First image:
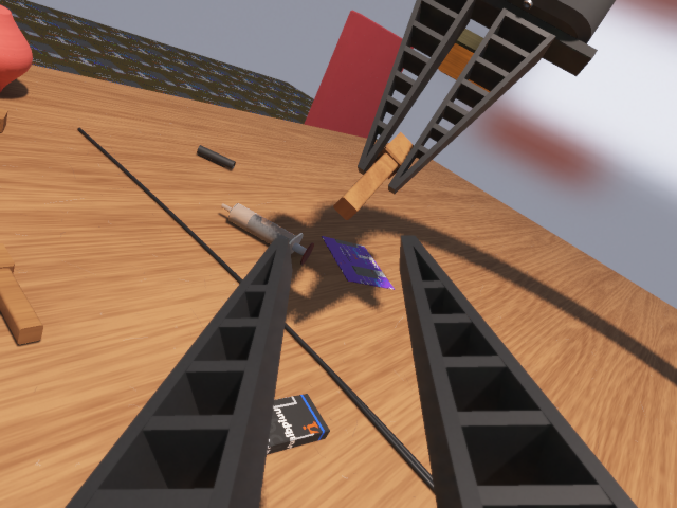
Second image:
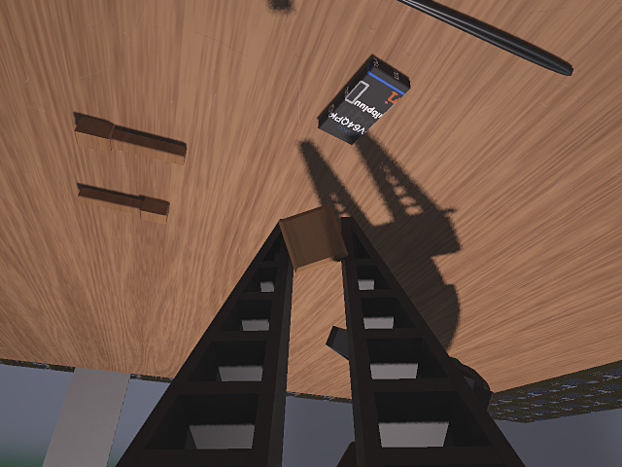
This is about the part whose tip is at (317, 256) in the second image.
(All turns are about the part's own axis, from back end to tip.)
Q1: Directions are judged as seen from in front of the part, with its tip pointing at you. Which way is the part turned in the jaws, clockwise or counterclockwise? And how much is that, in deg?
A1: clockwise, 17°
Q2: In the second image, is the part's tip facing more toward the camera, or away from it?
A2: away
